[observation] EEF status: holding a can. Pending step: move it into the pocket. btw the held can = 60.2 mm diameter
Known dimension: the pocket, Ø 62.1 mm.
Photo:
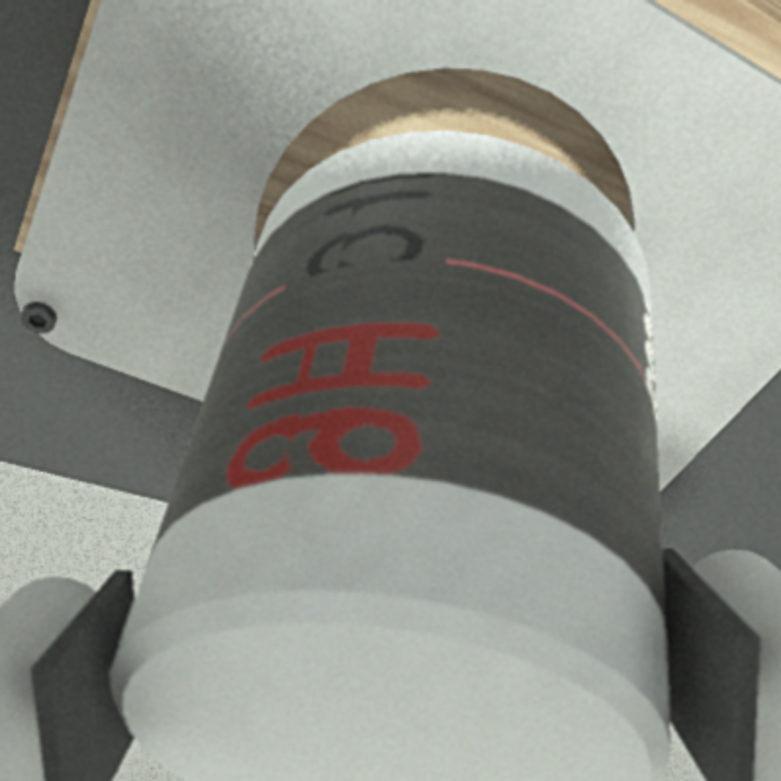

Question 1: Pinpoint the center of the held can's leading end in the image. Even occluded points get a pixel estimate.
(450, 298)
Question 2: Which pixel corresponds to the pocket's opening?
(445, 257)
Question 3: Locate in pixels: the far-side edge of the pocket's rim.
(462, 401)
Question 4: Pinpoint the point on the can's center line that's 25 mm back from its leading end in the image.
(433, 418)
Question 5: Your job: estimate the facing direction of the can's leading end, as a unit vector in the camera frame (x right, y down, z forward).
[0.12, -0.77, 0.62]
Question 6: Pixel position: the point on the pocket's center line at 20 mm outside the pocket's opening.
(453, 329)
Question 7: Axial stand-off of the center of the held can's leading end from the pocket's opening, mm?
12.6 mm
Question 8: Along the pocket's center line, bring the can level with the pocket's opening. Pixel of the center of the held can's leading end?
(445, 254)
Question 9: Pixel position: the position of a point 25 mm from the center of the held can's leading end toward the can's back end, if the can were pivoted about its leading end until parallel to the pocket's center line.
(462, 402)
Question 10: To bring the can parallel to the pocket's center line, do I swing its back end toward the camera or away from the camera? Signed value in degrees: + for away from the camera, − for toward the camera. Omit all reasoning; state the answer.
-6
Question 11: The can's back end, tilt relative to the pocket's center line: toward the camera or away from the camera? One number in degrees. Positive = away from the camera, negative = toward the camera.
+6
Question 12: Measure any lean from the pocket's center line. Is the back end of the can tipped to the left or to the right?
left
